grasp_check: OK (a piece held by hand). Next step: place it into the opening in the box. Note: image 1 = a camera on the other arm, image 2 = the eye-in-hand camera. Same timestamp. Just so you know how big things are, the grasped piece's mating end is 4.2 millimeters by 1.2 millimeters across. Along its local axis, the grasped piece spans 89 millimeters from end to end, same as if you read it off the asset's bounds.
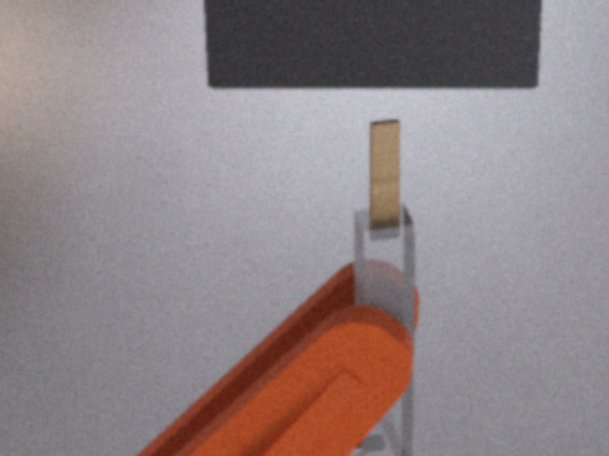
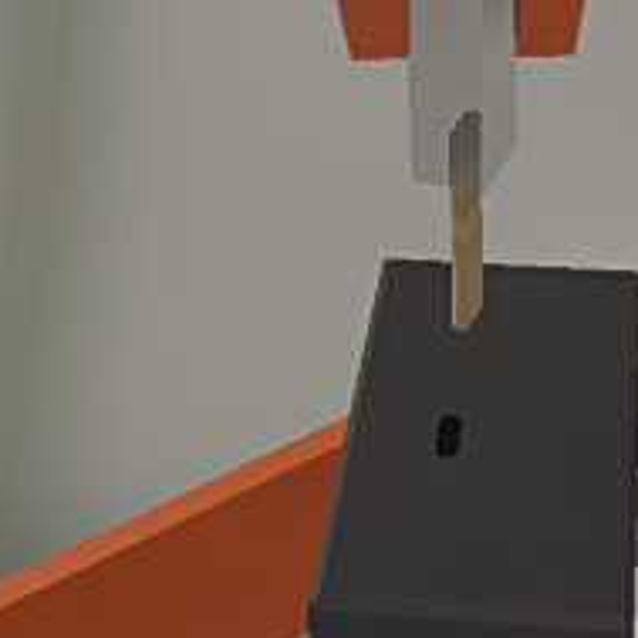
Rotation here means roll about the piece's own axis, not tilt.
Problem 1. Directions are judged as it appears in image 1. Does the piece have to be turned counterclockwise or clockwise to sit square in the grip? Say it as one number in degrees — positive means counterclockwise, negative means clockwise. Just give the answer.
-21
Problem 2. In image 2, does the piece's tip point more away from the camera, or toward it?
away
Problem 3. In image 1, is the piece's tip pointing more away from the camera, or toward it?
toward
